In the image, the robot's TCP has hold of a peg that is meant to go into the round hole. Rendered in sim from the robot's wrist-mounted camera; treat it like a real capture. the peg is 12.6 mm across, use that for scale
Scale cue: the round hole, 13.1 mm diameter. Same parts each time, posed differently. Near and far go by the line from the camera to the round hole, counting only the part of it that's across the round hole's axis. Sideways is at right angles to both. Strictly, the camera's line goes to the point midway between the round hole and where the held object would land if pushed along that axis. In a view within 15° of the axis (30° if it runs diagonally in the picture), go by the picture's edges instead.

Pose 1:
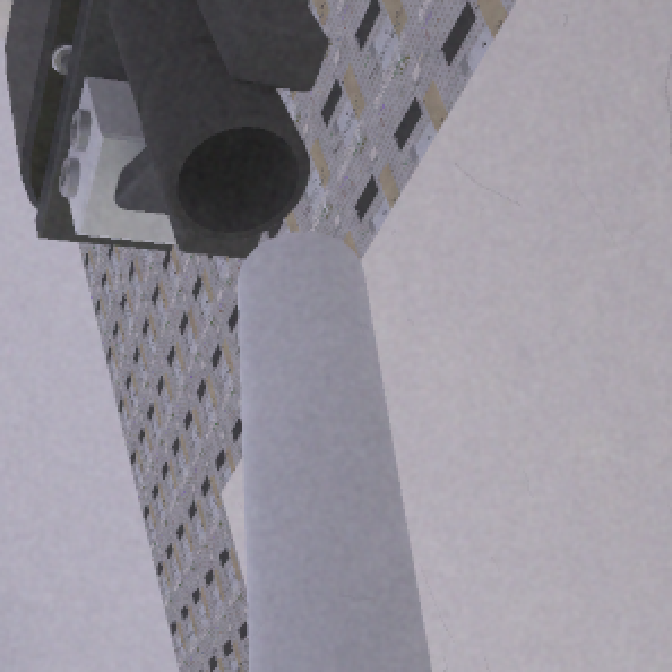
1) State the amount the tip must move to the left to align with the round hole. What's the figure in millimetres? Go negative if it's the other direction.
1.9
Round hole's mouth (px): (238, 181)

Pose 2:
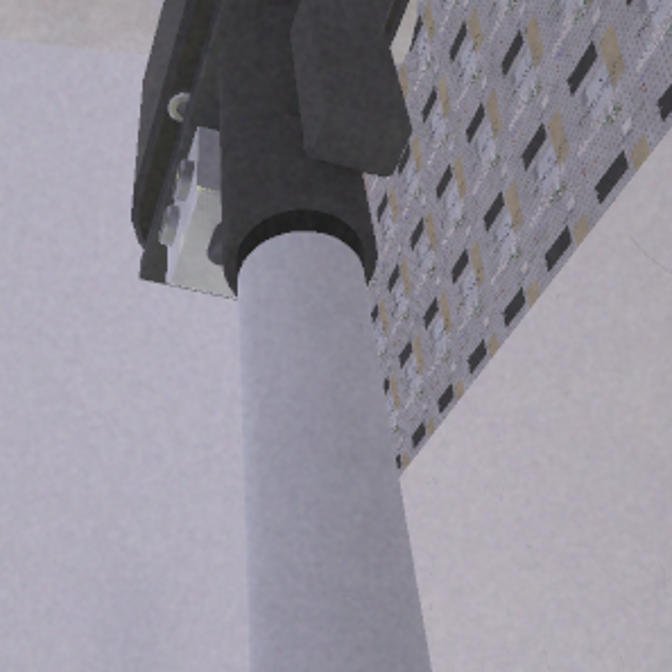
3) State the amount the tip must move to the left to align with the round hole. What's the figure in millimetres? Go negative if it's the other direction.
-0.1
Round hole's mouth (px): (300, 263)

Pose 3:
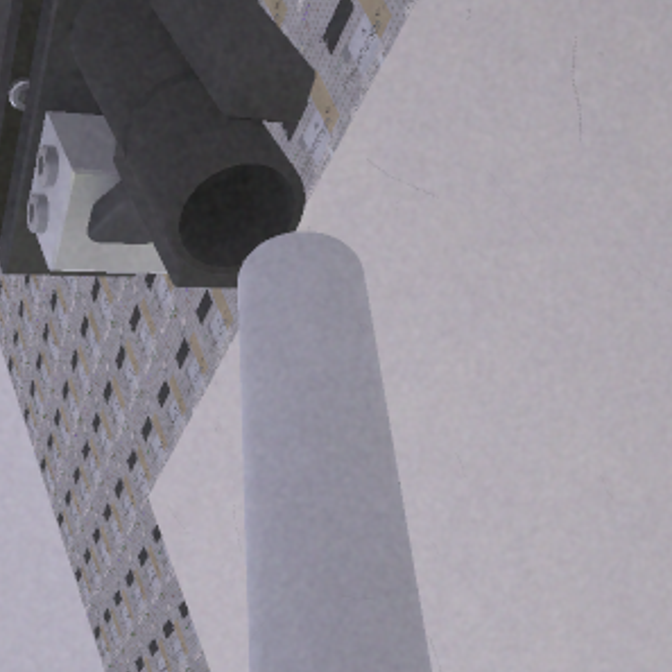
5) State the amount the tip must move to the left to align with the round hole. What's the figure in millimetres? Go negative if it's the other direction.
2.0
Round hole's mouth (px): (237, 216)

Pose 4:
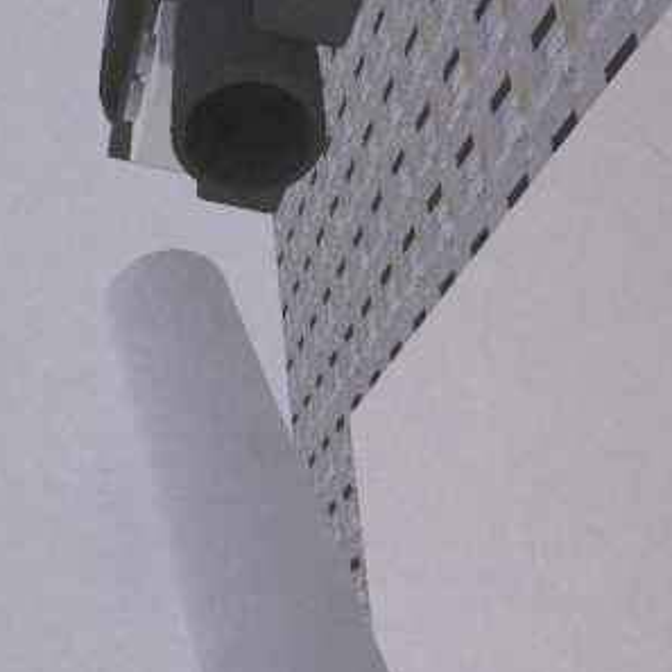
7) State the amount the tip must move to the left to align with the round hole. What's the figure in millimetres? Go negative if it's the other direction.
-8.2
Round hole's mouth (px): (248, 136)

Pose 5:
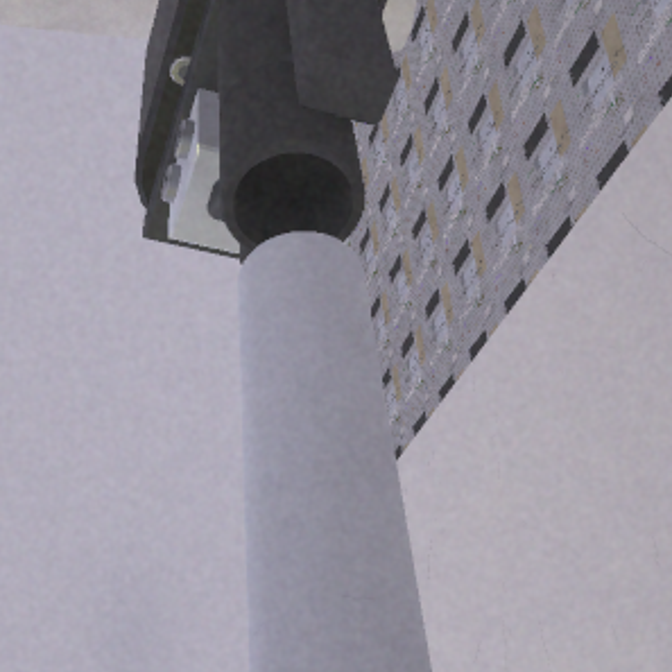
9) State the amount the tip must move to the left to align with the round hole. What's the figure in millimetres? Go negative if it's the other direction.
0.0
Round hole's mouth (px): (293, 204)

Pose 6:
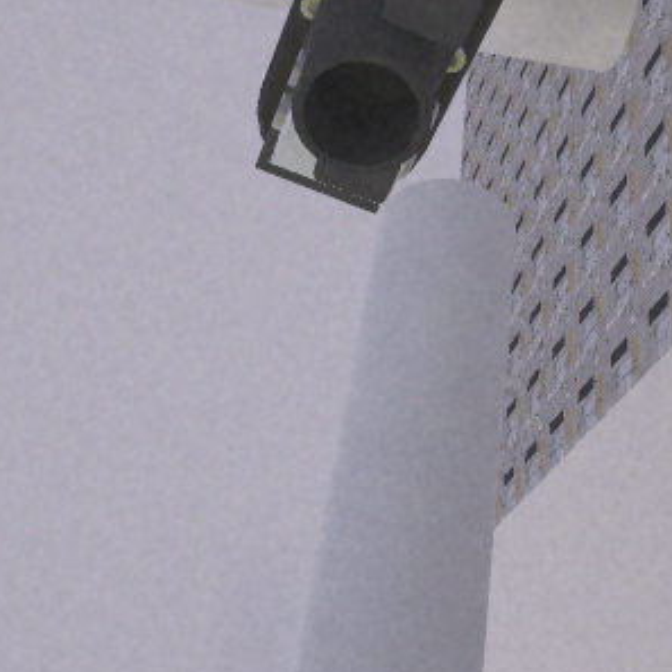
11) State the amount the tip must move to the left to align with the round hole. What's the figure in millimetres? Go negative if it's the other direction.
10.6
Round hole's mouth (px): (360, 115)
